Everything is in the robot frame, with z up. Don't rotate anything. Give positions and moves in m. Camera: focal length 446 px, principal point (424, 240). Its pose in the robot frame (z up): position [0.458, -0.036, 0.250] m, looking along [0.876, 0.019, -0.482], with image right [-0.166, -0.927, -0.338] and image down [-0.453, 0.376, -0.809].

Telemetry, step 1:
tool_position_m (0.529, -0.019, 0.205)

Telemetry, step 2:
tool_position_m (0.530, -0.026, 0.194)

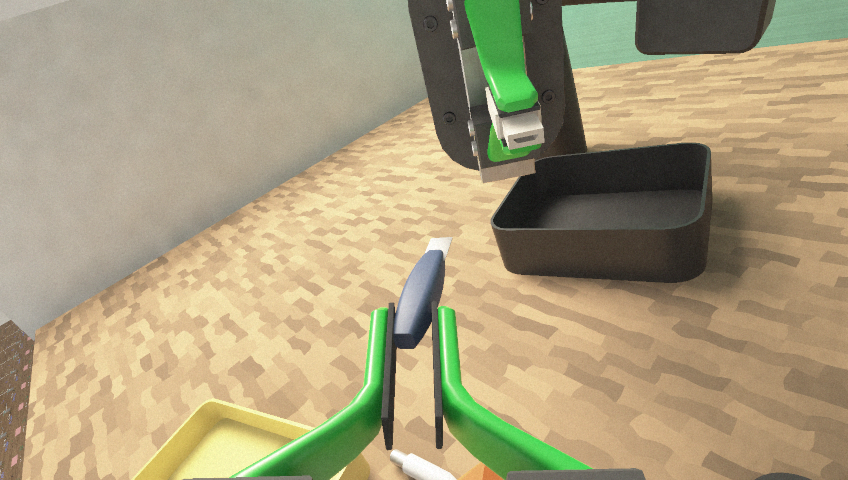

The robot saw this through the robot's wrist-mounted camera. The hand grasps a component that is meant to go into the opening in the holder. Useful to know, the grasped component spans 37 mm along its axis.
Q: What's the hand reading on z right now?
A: 0.194 m

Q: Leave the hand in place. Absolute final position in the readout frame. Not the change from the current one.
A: (0.530, -0.026, 0.194)

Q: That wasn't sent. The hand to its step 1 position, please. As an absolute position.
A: (0.529, -0.019, 0.205)

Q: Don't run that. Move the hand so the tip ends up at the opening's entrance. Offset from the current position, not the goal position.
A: (0.002, -0.028, 0.016)
